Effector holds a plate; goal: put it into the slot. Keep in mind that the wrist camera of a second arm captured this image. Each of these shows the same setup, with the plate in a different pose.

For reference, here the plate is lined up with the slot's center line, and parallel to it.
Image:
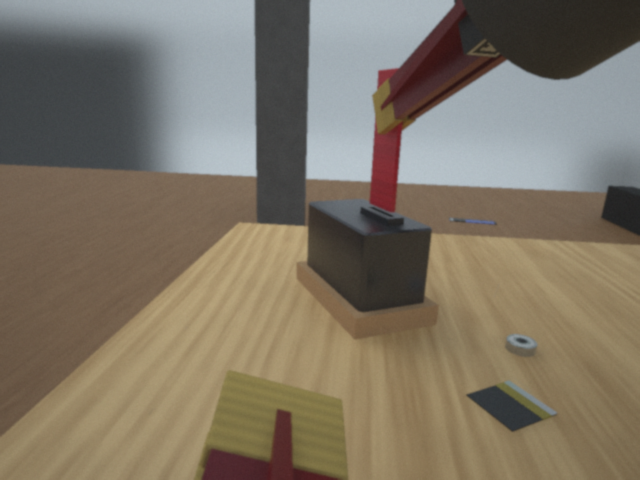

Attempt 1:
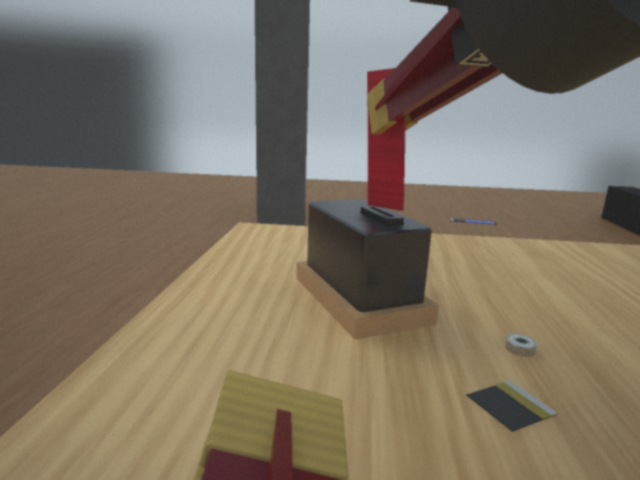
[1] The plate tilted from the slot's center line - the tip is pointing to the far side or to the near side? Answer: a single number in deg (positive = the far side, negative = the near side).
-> 0

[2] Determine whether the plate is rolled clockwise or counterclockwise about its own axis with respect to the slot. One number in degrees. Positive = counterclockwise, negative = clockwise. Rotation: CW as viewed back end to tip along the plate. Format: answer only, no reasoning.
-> 20

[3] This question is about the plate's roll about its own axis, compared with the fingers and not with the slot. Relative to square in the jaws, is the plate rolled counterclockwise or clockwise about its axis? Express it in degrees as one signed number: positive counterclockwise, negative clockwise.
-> 20

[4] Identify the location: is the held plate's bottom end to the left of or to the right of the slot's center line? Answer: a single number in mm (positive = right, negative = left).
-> 2.3

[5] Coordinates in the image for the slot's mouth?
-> (381, 211)

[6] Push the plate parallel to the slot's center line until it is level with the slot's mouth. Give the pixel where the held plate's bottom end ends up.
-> (384, 211)

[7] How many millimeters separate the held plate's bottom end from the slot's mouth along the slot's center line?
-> 2.7 mm

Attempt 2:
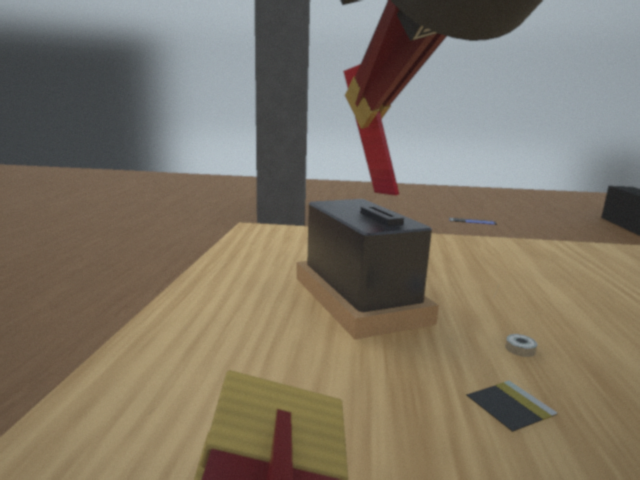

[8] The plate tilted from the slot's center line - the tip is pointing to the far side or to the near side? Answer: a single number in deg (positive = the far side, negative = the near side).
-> 4

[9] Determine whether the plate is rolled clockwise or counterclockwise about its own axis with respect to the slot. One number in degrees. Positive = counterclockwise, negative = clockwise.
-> 2

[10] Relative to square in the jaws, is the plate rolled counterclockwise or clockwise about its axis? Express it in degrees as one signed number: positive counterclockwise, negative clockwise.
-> 0

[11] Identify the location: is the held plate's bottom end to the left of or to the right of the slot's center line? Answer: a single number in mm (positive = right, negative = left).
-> 2.5

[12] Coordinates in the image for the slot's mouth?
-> (381, 211)

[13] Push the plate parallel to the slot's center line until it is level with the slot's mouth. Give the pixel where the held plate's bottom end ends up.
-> (385, 206)

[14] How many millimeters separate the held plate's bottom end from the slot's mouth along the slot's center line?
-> 8.9 mm

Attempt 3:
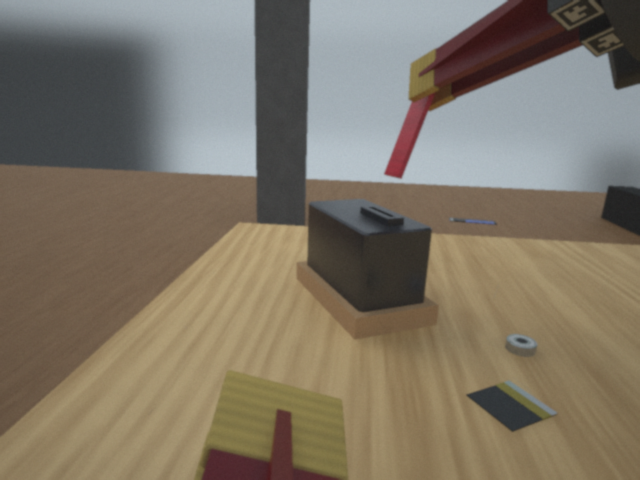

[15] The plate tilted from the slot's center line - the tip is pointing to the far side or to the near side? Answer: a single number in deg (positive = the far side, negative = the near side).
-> -11

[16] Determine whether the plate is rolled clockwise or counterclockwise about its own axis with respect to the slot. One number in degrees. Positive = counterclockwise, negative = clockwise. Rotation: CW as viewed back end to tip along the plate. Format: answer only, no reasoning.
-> -14

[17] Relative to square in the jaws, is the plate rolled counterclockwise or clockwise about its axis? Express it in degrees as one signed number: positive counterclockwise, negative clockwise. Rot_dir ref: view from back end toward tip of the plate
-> -20

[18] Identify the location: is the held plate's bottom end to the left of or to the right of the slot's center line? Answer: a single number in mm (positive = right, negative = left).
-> 5.2

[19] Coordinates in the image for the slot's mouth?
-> (381, 211)

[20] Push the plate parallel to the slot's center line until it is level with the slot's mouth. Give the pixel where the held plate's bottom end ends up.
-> (389, 210)

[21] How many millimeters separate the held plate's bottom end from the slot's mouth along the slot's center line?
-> 22.4 mm

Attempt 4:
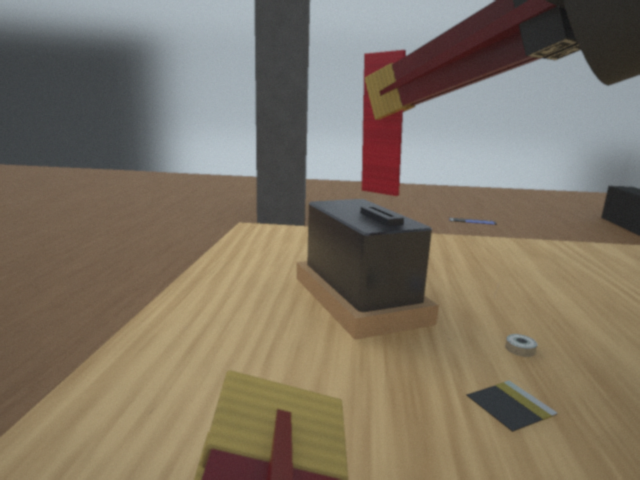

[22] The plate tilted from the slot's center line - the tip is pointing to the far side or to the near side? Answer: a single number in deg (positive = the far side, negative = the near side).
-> 1

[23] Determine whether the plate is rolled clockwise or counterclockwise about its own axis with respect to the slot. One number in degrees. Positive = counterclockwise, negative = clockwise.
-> 24

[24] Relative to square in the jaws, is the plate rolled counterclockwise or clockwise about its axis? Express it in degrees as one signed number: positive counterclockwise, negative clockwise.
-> 0

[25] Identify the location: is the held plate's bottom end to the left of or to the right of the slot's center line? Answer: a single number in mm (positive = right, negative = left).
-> -1.9

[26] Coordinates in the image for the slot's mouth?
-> (381, 211)

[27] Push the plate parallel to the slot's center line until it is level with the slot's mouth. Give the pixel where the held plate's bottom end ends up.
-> (378, 211)

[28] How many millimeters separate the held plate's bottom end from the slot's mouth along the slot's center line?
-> 12.0 mm

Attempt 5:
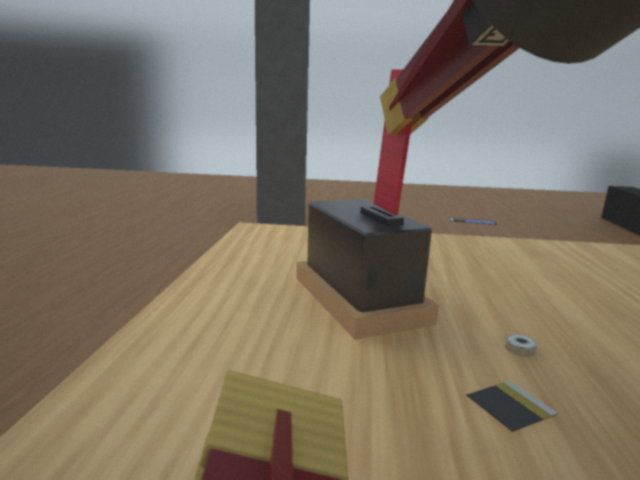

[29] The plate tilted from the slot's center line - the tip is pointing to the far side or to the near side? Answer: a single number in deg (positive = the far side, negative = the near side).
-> 1

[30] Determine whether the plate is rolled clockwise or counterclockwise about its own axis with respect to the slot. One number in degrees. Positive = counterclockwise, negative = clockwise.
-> -2

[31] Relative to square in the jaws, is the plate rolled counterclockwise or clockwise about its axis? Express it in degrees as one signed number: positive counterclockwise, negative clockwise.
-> 0

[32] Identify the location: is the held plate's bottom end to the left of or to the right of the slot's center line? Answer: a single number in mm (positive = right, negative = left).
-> 2.3

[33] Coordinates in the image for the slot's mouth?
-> (381, 211)

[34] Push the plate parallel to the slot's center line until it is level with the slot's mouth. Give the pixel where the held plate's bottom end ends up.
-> (384, 213)

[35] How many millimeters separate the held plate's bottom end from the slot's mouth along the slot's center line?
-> 2.4 mm

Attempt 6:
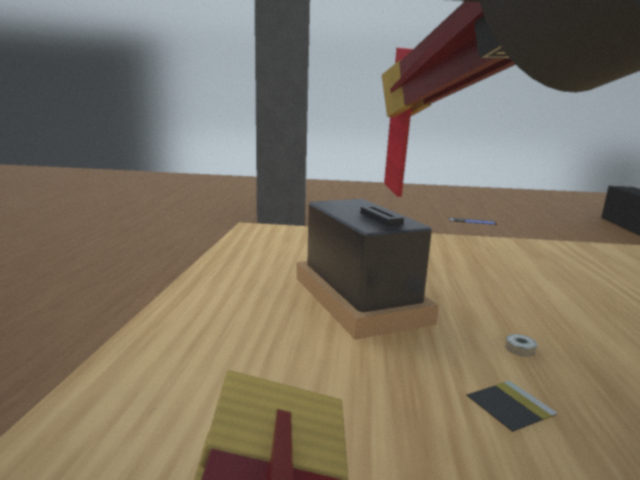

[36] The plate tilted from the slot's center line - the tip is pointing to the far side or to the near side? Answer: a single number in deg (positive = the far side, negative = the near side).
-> 8

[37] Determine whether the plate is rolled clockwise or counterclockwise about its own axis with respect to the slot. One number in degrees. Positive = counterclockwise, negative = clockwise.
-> -12

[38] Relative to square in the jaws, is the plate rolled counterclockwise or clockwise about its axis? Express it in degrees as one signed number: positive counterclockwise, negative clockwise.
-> -12

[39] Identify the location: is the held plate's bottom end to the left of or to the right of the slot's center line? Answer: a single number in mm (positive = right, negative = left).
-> 6.0

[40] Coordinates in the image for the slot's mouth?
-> (381, 211)

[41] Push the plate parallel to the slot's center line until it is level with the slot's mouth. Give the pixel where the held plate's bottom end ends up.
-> (390, 210)

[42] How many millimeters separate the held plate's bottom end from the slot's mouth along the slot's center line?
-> 14.0 mm

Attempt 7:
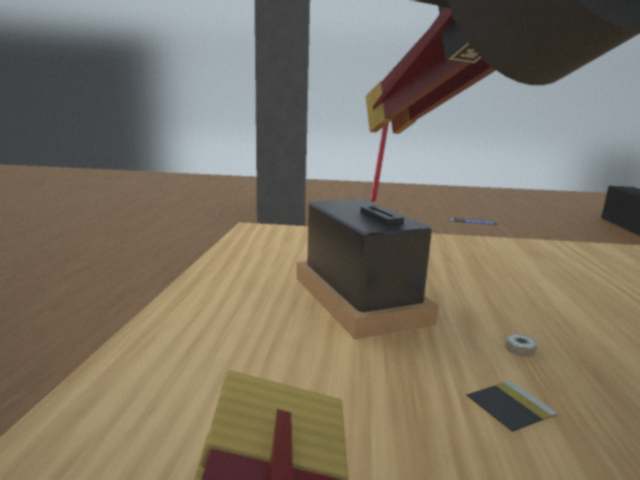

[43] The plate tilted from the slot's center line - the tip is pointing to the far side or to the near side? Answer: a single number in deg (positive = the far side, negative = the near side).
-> -14

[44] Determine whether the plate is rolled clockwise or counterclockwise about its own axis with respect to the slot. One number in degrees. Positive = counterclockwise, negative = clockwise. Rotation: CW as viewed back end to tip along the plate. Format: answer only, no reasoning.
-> -28

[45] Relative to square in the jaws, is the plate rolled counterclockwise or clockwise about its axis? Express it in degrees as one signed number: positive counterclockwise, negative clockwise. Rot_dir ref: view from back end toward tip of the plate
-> -28

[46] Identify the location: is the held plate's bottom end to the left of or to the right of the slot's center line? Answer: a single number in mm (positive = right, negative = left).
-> -6.1

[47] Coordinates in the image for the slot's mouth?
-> (381, 211)

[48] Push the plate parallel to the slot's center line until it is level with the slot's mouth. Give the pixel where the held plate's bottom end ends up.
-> (372, 207)

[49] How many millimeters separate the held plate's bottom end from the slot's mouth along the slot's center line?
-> 4.5 mm
